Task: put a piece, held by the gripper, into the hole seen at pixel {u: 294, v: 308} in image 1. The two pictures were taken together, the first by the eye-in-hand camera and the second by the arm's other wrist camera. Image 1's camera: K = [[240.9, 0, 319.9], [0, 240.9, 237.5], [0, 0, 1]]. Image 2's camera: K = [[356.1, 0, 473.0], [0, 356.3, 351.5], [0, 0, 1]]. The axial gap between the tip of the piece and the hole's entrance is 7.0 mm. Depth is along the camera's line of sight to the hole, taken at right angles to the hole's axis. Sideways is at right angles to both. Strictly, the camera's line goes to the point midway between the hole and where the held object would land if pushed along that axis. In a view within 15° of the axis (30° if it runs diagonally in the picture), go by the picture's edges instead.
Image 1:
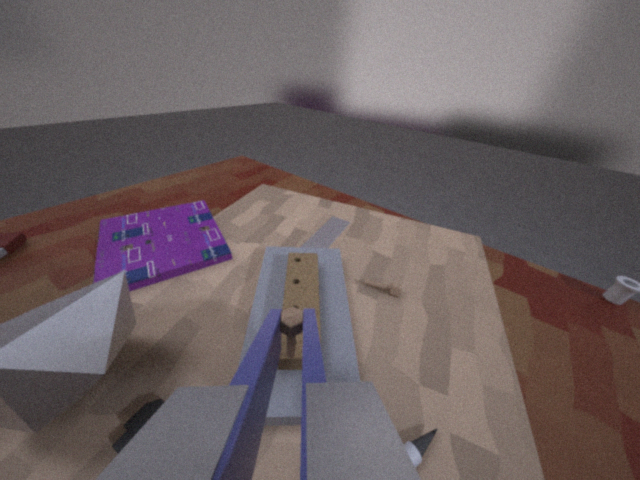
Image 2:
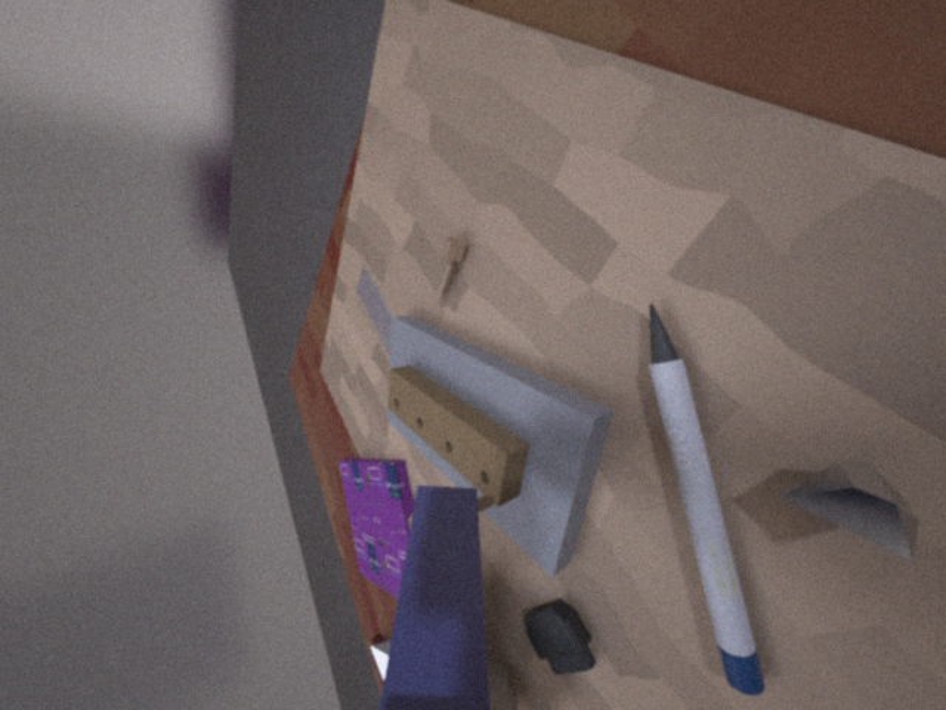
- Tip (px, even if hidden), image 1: (290, 355)
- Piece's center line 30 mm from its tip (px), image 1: (292, 320)
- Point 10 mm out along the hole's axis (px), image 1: (294, 299)
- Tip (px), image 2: (490, 500)
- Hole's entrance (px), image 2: (448, 447)
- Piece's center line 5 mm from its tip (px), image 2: (480, 504)
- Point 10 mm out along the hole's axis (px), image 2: (431, 453)
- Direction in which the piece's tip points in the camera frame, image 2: [0.80, -0.07, 0.60]
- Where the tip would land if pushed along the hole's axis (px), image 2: (502, 493)
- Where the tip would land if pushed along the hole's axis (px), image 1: (290, 361)
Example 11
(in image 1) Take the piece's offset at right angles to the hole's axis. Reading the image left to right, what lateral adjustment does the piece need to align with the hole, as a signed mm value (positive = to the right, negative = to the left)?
+2.4 mm
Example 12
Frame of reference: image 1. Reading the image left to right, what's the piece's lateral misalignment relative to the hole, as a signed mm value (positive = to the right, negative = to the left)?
-2.4 mm
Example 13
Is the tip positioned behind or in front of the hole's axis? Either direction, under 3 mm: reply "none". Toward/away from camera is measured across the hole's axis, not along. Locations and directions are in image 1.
In front
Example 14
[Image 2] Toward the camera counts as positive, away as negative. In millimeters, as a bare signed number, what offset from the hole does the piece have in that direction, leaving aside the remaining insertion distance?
25.6
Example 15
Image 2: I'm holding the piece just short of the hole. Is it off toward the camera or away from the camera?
It's off toward the camera.
